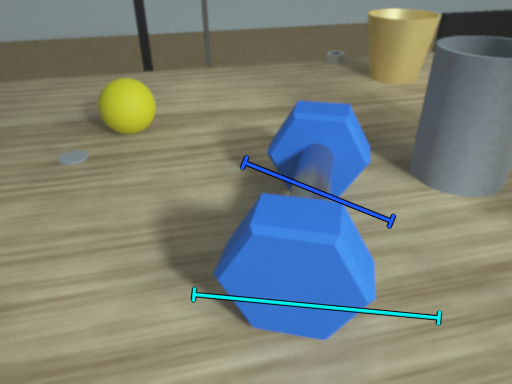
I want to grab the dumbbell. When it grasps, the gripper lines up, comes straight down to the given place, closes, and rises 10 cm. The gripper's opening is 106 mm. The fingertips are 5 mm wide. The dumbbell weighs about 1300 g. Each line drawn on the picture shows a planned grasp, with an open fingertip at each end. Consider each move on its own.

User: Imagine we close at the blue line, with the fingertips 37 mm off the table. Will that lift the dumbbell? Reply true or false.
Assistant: false

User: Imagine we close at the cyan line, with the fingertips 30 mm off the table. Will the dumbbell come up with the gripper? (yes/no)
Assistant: no
